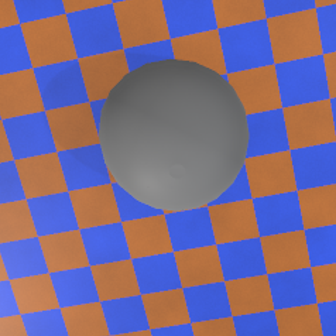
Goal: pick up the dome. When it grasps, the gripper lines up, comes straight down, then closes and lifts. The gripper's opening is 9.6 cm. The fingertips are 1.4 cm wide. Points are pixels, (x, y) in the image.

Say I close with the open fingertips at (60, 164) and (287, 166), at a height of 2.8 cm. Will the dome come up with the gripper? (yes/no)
no
